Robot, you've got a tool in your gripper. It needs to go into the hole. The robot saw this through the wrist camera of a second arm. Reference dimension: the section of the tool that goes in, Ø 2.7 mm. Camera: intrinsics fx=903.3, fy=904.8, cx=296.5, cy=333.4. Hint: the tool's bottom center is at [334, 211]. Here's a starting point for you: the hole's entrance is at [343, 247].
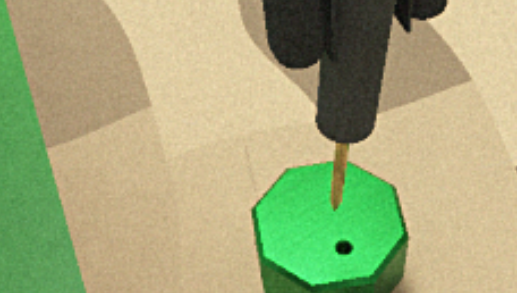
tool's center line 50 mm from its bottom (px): [355, 37]
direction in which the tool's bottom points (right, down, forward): [-0.03, 0.47, 0.88]
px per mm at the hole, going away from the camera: 3.6
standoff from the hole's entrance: 17 mm
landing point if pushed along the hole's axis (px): [334, 251]
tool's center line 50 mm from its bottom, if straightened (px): [335, 44]
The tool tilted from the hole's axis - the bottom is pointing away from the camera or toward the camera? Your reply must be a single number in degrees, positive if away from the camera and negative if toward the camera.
-2
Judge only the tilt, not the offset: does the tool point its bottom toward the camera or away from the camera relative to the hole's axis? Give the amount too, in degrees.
toward, 2°
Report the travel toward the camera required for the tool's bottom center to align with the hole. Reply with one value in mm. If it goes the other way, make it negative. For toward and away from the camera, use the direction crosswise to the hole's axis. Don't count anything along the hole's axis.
-1
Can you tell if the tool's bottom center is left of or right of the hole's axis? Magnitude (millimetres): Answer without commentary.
left, 2 mm
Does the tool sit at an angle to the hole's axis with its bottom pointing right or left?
left
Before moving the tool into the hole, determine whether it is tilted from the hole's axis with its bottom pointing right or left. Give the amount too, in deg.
left, 4°
